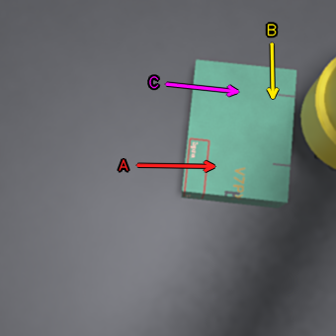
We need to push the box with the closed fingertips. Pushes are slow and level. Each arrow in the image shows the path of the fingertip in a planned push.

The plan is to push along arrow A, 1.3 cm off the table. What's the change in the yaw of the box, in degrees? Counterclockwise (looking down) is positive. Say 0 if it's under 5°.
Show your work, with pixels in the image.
The push goes from (138, 165) to (213, 166).
In the image, it goes mostly right.
The center of mass is at (237, 135).
The push's line passes below the center of mass.
Pushing right, below the center of mass, turns it counterclockwise.
Answer: 9
